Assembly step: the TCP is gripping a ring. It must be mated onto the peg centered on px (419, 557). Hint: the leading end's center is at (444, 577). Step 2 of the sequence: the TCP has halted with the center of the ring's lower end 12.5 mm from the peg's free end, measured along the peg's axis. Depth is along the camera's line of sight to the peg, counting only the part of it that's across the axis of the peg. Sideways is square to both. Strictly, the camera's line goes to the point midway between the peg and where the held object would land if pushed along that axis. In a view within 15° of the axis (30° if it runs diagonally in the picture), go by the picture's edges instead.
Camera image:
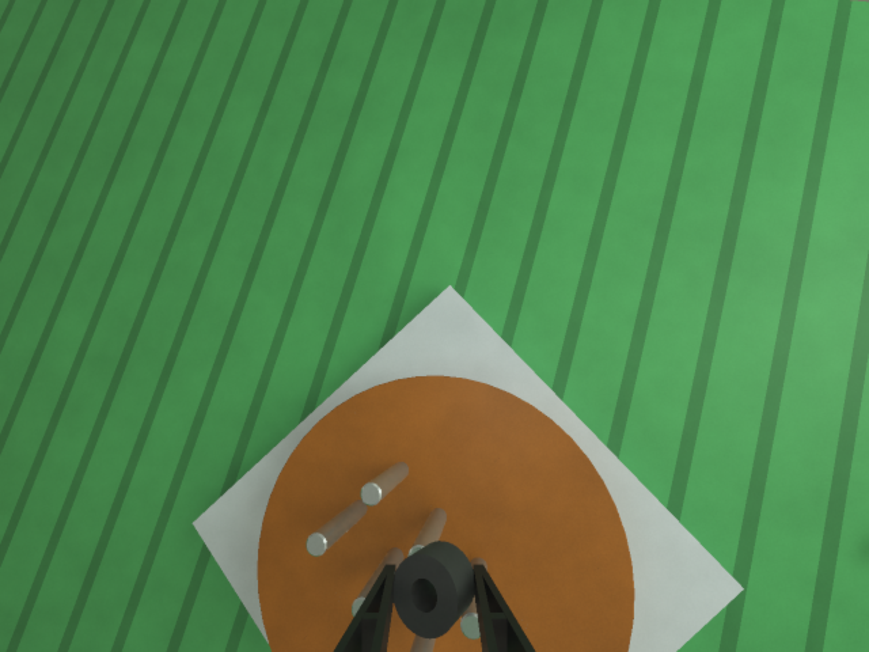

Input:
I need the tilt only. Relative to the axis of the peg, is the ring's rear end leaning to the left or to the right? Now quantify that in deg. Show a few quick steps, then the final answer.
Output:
Leading end at (444, 577)
10 mm back along its center line: (431, 588)
If it were straight, that would be at (440, 591)
The difference has a component of 9.6 px to the left
At about 3.26 px/mm, that's 9.6 / 3.26 = 2.9 mm
Its rear end leans asin(2.9 / 10) = 17° that way, so its leading end points to the right
=> 17 degrees left
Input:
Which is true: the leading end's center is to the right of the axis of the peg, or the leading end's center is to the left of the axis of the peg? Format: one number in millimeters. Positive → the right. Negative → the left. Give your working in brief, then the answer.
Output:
Leading end at (444, 577), peg at (419, 557)
Gap along the axis ≈ 12.5 mm
Pushed straight on, it lands at (448, 562)
Its miss has a component of 29.4 px to the right
Scale that way ≈ 2.74 px/mm
Offset = 29.4 / 2.74 = 10.7 mm
=> 10.7
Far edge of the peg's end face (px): (415, 567)
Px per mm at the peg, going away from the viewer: 2.8
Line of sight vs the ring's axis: 31 degrees
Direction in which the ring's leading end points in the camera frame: [0.44, 0.20, 0.87]
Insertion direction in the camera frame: [0.15, 0.17, 0.97]
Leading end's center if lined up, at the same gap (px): (412, 572)
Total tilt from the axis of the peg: 18 degrees
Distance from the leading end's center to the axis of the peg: 11.3 mm
